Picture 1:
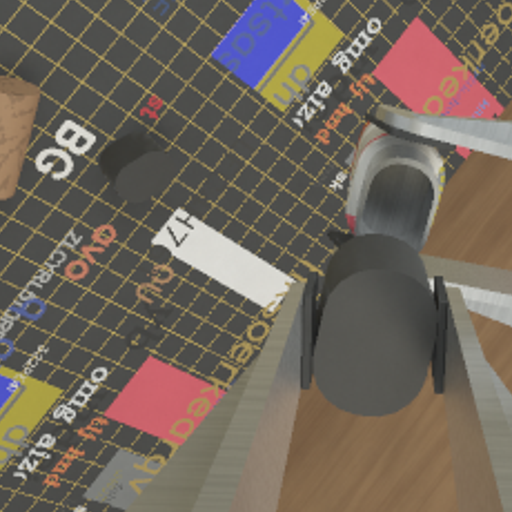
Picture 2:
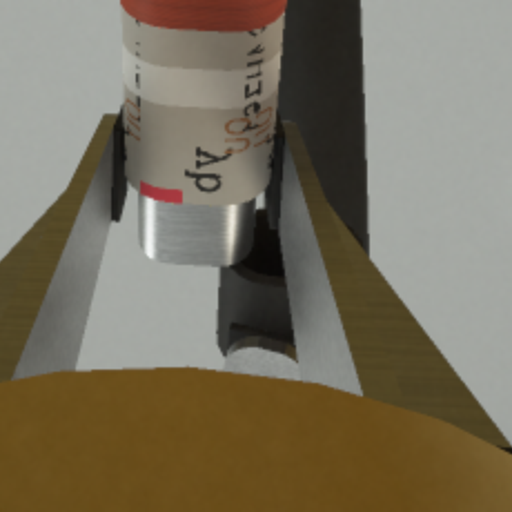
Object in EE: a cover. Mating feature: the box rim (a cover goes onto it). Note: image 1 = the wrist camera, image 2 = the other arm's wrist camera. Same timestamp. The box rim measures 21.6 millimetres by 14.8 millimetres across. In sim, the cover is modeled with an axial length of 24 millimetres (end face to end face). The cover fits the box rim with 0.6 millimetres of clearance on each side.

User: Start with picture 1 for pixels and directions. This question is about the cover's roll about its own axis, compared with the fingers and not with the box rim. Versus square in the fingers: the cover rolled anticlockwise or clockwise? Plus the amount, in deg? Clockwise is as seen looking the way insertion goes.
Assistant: 11° clockwise

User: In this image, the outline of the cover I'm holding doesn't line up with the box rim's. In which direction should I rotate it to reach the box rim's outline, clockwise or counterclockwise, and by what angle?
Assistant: Clockwise, 3°.

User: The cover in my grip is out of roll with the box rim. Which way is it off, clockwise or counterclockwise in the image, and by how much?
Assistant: Counterclockwise, by 3°.

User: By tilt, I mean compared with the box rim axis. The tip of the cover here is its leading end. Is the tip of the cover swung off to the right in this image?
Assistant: No.

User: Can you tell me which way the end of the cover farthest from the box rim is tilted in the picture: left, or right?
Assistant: Right

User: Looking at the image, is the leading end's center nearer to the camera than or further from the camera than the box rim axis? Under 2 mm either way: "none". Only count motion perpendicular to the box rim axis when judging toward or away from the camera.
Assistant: Further

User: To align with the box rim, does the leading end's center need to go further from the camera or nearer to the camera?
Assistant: Nearer

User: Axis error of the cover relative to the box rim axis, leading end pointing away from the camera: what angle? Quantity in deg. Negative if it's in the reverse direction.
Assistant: -1
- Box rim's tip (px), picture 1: (396,211)
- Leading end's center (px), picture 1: (371,298)
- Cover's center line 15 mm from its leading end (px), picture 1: (373,325)
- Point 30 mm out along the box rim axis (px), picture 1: (400,251)
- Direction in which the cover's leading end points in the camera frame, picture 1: [-0.04, -0.17, 0.98]
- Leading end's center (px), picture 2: (293,246)
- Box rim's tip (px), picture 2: (195,235)
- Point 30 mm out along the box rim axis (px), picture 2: (192,342)
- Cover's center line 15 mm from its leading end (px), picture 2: (287,303)
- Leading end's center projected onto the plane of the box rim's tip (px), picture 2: (293,240)
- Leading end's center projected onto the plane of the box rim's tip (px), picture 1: (371,296)

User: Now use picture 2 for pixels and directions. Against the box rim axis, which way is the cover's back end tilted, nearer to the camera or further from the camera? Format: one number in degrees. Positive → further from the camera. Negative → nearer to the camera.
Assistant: -2

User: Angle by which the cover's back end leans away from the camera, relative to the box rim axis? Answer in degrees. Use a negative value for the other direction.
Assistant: -2
